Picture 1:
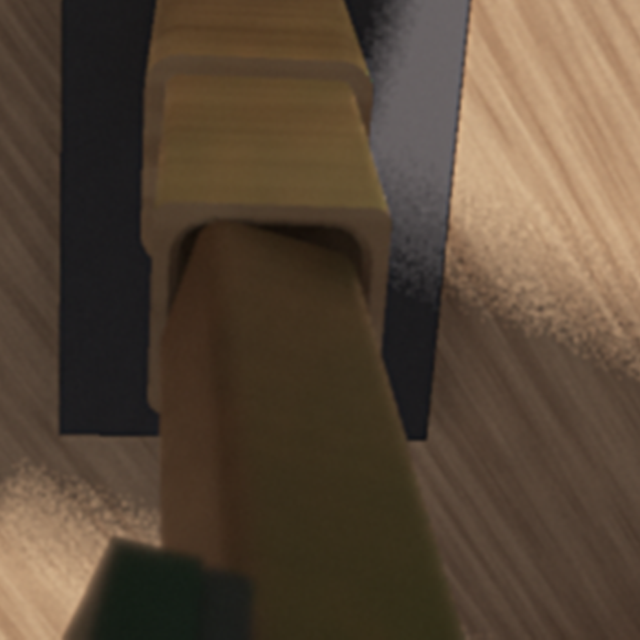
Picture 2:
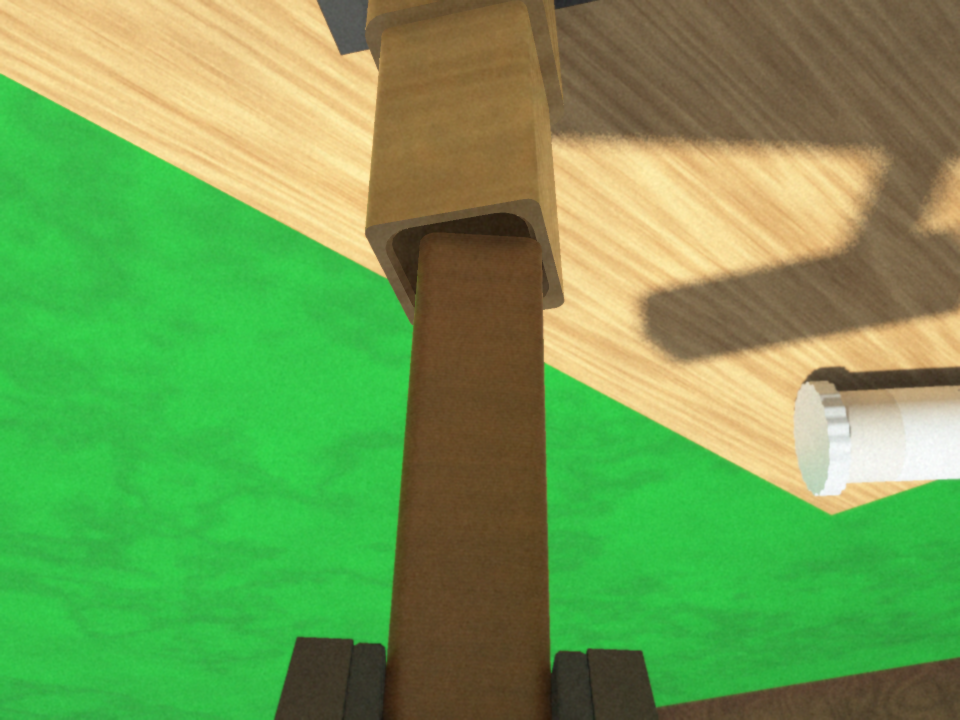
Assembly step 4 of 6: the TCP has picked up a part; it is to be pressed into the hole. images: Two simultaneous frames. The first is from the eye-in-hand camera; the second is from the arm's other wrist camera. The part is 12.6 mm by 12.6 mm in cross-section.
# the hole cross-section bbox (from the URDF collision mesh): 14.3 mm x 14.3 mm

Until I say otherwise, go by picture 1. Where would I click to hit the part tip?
(257, 308)
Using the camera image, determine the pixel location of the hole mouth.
(268, 312)
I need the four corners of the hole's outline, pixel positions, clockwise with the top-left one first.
(178, 224), (367, 230), (353, 396), (172, 392)
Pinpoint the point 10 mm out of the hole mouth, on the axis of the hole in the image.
(273, 376)
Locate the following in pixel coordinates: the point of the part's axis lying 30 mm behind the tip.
(291, 543)
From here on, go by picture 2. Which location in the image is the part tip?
(478, 274)
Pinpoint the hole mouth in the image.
(469, 269)
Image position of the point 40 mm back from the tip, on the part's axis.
(466, 655)
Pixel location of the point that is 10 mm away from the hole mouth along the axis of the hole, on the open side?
(470, 346)
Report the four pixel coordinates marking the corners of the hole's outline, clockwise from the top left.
(384, 236), (522, 212), (547, 299), (424, 317)
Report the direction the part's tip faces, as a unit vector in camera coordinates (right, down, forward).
[0.02, -0.83, 0.55]
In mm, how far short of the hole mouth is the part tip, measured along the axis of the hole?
0.4 mm
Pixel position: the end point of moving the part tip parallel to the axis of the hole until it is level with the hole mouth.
(478, 271)
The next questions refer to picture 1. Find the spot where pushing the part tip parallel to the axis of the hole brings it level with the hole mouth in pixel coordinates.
(257, 306)
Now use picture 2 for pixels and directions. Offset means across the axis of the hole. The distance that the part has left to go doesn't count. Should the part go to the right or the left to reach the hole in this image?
The left
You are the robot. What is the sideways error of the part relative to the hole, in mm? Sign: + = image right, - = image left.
+0.9 mm
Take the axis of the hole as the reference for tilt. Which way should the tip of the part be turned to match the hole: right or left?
Left
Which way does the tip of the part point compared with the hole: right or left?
Right
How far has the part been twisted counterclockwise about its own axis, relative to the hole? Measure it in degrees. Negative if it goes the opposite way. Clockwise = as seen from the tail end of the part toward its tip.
-17
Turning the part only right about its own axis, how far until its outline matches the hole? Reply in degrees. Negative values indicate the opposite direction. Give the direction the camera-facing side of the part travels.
-17
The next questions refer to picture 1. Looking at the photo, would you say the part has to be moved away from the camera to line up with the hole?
Yes
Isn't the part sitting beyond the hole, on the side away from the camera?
No
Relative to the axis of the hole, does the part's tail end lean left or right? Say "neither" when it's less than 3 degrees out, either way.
neither
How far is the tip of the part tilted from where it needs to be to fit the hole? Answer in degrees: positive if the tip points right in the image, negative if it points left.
-2°
